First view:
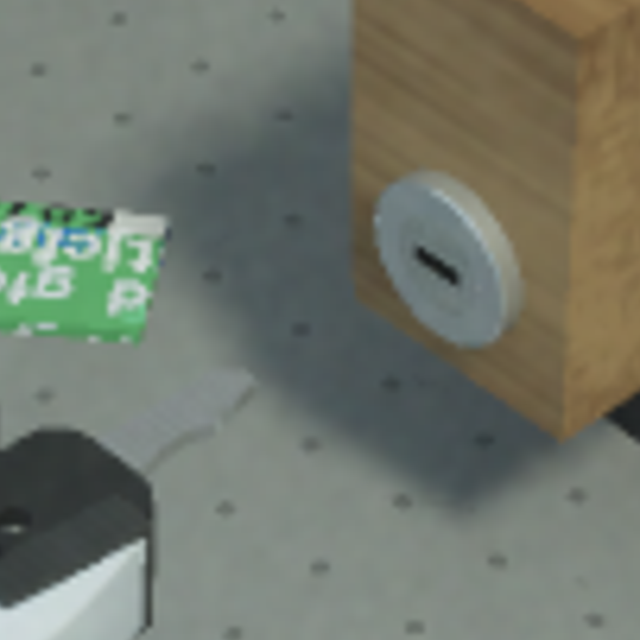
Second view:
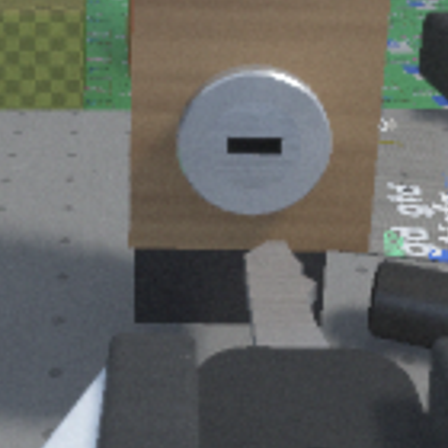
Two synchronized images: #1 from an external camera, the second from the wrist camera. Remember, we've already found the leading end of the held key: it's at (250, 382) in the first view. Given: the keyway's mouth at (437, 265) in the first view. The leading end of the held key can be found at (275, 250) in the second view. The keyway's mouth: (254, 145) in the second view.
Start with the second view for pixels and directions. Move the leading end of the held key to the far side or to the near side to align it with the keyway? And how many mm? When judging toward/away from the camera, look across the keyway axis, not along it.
far side, 0.1 mm
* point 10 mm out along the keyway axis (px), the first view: (376, 304)
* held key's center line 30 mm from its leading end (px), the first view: (50, 507)
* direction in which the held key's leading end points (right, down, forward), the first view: [0.67, -0.52, 0.53]
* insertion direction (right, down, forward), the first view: [0.67, -0.52, 0.53]
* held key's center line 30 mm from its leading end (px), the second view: (310, 435)
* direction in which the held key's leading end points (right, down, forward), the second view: [-0.03, -0.25, 0.97]
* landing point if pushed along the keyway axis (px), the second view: (254, 145)
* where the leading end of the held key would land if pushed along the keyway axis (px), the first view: (437, 265)

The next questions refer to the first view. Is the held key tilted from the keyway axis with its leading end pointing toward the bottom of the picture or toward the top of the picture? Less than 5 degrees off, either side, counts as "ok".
ok
